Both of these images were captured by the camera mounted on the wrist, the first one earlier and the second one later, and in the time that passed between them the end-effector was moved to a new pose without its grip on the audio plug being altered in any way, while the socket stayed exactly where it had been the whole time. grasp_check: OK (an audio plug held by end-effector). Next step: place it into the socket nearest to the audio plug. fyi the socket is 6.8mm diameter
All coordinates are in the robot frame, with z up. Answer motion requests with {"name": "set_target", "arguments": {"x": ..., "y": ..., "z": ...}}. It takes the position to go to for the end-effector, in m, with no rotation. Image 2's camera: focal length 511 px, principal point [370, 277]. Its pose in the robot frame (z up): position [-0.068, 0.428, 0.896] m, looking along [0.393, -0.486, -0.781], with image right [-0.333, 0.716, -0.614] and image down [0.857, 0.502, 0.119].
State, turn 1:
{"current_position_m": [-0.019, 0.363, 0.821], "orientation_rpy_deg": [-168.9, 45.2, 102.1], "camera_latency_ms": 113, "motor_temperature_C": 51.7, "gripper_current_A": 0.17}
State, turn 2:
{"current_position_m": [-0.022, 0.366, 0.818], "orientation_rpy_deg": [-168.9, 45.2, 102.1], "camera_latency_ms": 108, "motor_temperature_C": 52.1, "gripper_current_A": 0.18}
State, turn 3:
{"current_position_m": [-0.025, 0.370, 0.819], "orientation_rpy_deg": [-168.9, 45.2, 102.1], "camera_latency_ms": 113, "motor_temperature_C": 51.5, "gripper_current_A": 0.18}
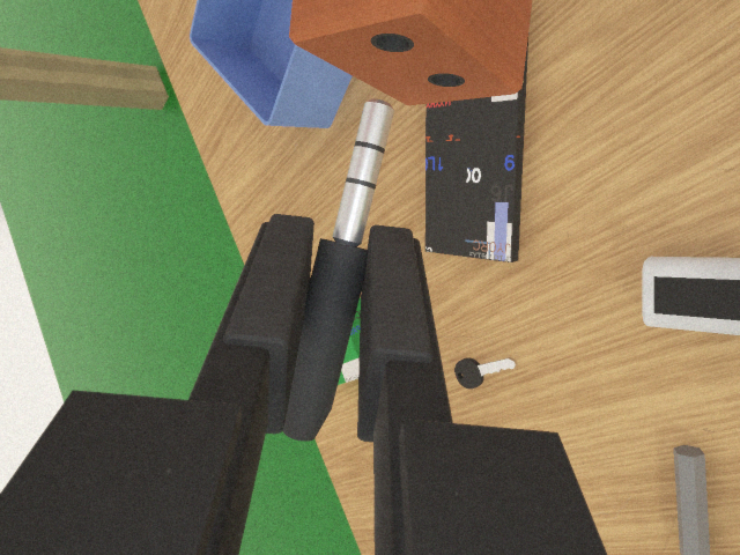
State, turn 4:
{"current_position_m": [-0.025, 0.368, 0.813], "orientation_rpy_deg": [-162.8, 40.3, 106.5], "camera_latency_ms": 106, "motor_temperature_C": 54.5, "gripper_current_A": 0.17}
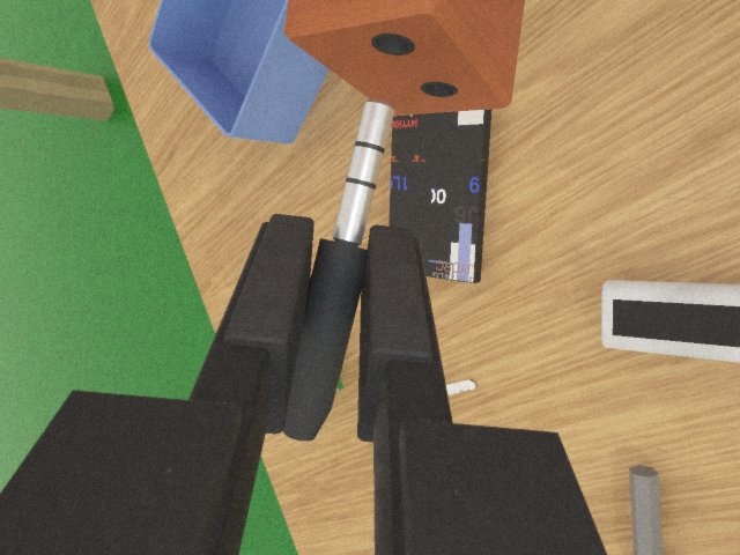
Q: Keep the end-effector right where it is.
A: {"name": "set_target", "arguments": {"x": -0.025, "y": 0.368, "z": 0.813}}
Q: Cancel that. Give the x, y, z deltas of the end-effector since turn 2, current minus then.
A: [-0.003, 0.002, -0.005]
